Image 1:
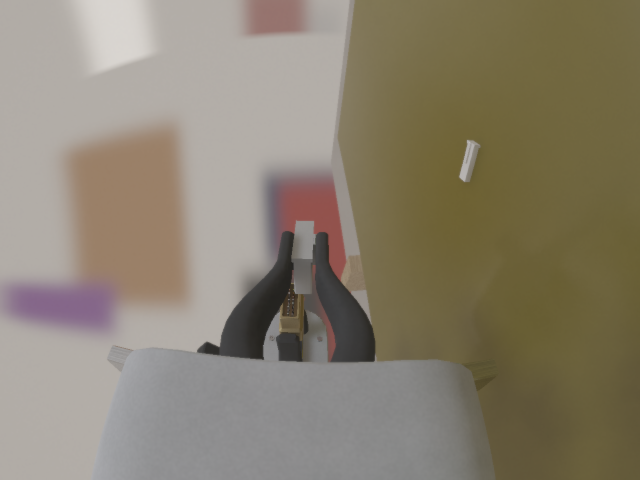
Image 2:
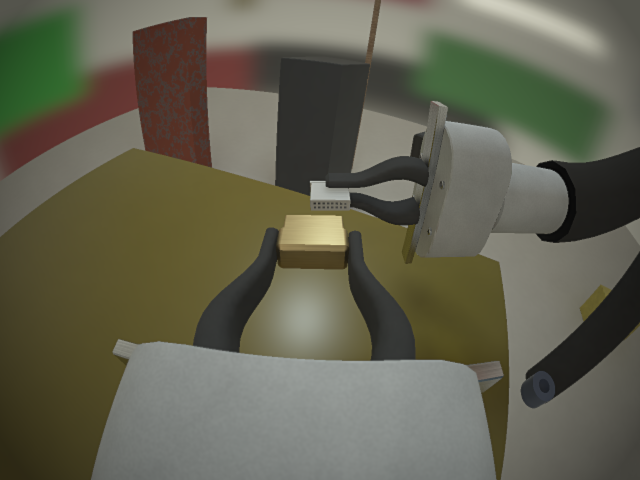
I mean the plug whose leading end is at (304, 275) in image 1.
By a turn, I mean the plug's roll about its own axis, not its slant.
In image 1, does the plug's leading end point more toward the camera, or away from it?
Away
